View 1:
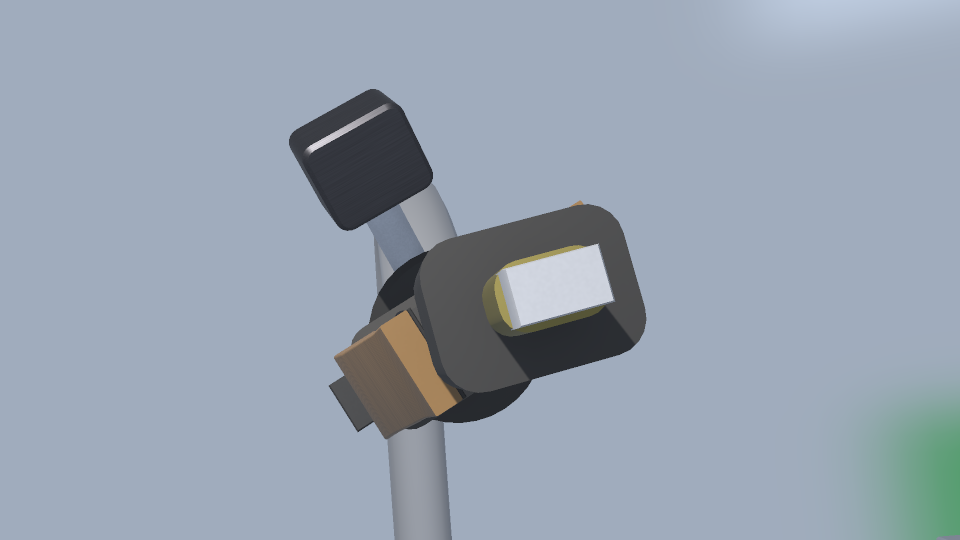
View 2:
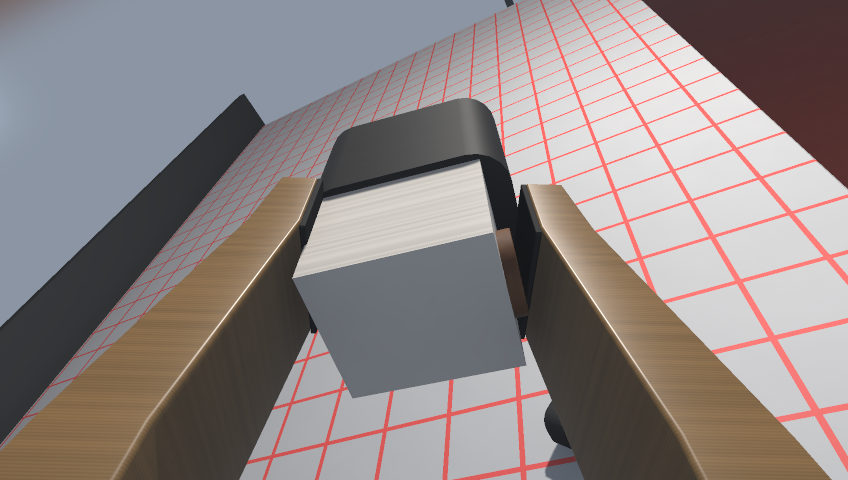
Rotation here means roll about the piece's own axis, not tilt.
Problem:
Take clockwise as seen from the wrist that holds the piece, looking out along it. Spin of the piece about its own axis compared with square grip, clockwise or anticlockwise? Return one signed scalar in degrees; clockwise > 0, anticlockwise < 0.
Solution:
-17
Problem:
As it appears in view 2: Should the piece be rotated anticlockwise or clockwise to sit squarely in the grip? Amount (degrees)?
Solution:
clockwise, 17°
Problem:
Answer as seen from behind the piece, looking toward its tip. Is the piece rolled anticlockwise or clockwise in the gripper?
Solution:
anticlockwise
